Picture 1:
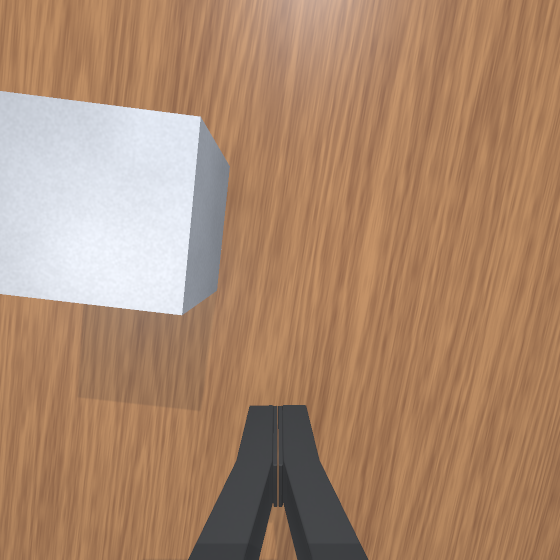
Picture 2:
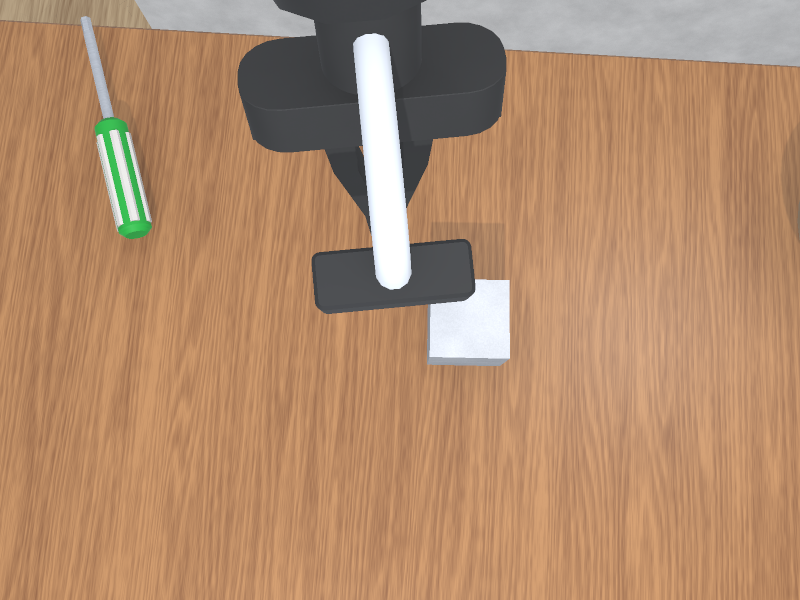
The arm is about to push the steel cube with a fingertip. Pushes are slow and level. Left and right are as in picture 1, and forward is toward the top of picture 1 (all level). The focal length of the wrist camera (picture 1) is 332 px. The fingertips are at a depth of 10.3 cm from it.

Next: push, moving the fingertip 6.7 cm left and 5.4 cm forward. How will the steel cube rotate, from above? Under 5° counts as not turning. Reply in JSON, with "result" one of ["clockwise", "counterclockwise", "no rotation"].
{"result": "clockwise"}

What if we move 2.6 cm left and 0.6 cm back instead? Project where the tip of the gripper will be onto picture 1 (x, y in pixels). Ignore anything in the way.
(195, 444)

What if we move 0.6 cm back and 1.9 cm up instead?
(277, 487)
